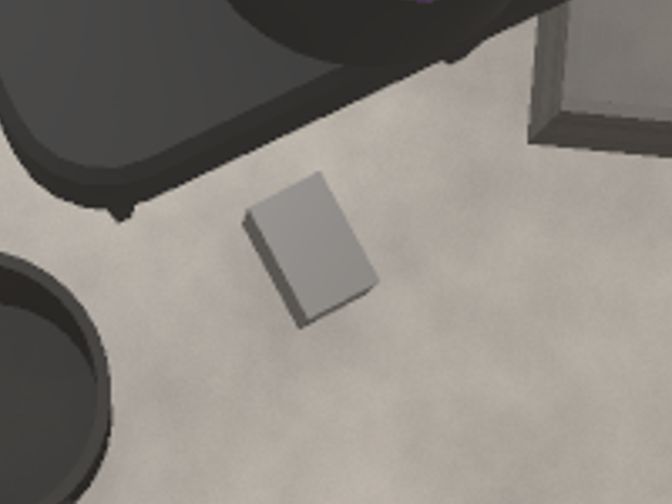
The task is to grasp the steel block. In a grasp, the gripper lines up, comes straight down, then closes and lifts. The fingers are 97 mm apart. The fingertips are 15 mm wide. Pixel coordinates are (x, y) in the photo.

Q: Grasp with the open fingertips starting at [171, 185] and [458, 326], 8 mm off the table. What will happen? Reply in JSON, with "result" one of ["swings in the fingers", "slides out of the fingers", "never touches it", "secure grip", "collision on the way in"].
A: {"result": "secure grip"}
